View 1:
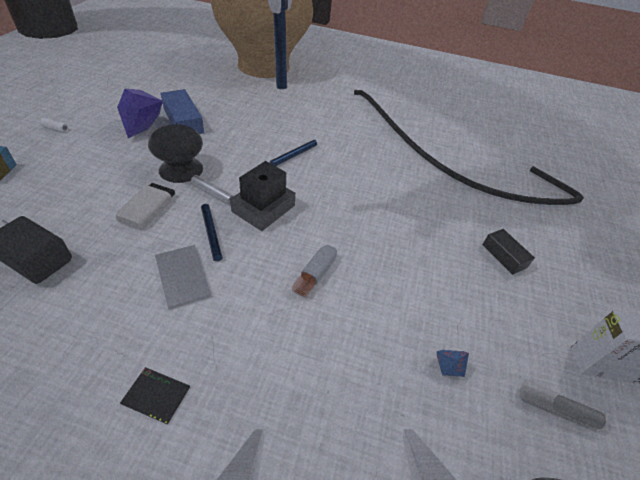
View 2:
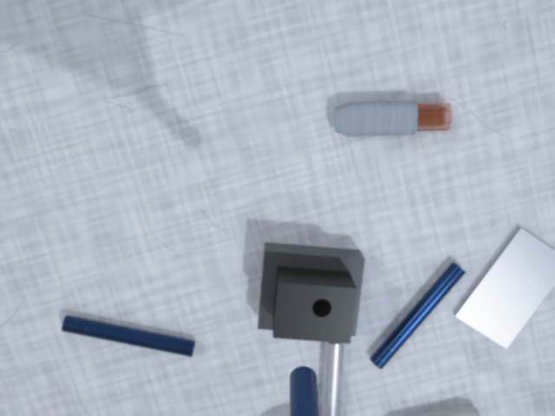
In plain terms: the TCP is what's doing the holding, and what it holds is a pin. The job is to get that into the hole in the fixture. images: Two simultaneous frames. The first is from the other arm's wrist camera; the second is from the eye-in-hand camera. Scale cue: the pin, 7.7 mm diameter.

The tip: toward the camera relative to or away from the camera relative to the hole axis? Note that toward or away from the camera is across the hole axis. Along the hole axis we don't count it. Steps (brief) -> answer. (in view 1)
View 1: tip at (281, 87), hole at (263, 177)
View 2: tip at (303, 378), hole at (321, 308)
Let g be the gap along the axis, d the offset away from view 1's camera, and s the offset to the right in view 1
s ≈ 13.7 mm
In view 1 it looks 62.4 mm out along the axis: 0.78 g + 0.62 d - 0.02 s = 62.4
In view 2 it looks -9.7 mm across the axis (right is positive): -0.92 d - 0.39 s = -9.7
Solving: g = 76.6 mm, d = 4.7 mm
So: away
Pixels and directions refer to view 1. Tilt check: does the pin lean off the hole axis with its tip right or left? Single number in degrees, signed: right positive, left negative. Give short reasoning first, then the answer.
Tip at (281, 87)
30 mm back along its center line: (280, 41)
If it were straight, that would be at (282, 42)
The difference has a component of 2.5 px left
At about 1.56 px/mm, that's 2.5 / 1.56 = 1.6 mm
Its tail end leans asin(1.6 / 30) = 3° that way, so its tip points right
So: 3
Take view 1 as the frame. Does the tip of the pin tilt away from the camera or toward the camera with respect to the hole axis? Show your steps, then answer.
If it were straight, the pin would be seen about 64° from end-on
It's seen about 68° from end-on
Its tail end leans 68 - 64 = 4° away from the camera, so its tip points toward the camera
So: toward
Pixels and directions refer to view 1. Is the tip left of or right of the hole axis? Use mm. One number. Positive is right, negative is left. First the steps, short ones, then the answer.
Tip at (281, 87), hole at (263, 177)
Gap along the axis ≈ 76.3 mm
Pushed straight in, it lands at (279, 174)
Its miss has a component of 16.6 px right
Scale that way ≈ 1.21 px/mm
Offset = 16.6 / 1.21 = 13.7 mm
So: 13.7
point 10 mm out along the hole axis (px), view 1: (263, 167)
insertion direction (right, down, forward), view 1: [-0.09, 0.68, 0.73]
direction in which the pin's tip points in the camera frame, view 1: [-0.03, 0.73, 0.68]
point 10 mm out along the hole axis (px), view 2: (324, 317)
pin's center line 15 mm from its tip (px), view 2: (304, 410)
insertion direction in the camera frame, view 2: [-0.03, -0.19, 0.98]
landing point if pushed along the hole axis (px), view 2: (292, 289)
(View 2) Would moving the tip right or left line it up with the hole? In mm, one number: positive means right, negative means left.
10.3
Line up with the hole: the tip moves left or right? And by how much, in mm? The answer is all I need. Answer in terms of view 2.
right, 10.3 mm
